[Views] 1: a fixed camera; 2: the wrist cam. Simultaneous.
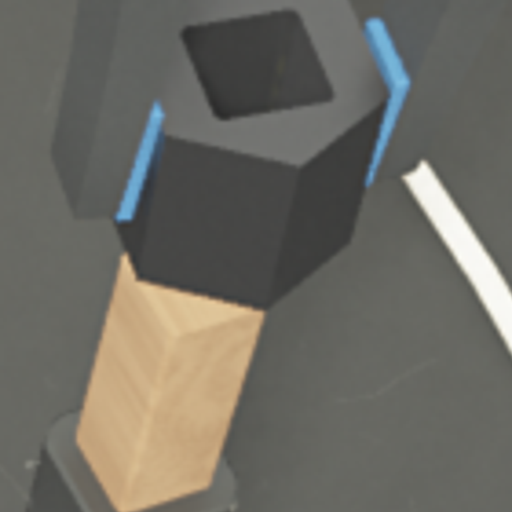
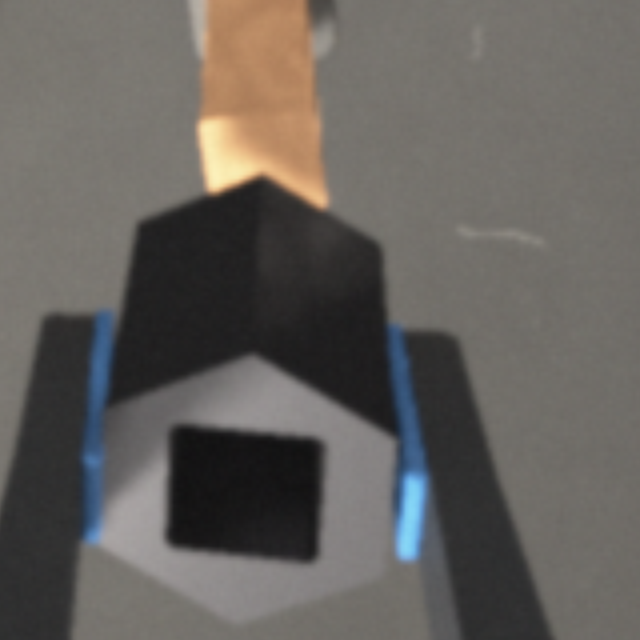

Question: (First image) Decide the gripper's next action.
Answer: Tilt the grasped adapter's tail end 2° right, pivoting on its leading end. Roll it 10° counterclockwise, as seen from its tail end. Move the grasped adapter 0.9 mm left and 3.3 mm away from the camera. Then slide it straight on.
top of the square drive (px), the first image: x=194, y=280
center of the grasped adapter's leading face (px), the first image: x=223, y=214
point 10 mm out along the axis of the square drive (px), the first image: x=210, y=226
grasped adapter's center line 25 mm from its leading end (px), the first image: x=256, y=65
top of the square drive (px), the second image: x=263, y=165
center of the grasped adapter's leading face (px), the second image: x=255, y=291
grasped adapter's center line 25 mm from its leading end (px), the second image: x=244, y=492
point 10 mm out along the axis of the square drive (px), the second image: x=264, y=222
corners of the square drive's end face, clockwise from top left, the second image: x=198, y=120, x=314, y=109, x=327, y=209, x=214, y=219
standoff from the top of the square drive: 16.4 mm
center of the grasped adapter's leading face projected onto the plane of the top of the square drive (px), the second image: x=254, y=190
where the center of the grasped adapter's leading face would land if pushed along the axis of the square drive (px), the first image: x=196, y=304
